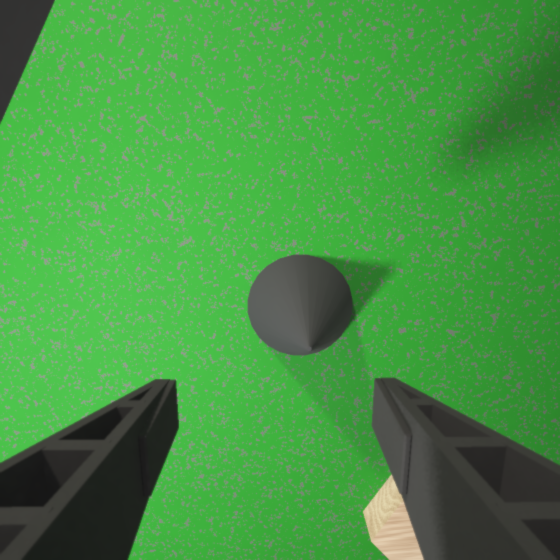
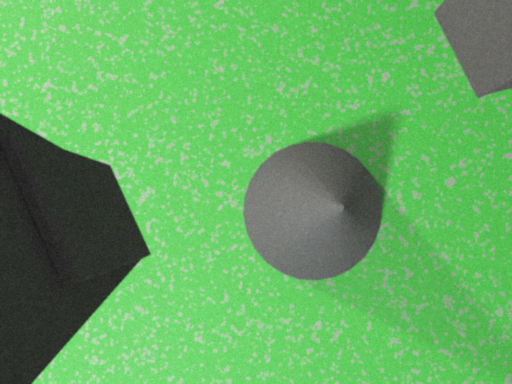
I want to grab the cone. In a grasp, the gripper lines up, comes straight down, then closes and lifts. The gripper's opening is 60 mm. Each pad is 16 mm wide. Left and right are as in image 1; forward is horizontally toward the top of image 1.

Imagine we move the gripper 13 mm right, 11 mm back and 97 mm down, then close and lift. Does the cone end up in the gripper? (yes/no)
no
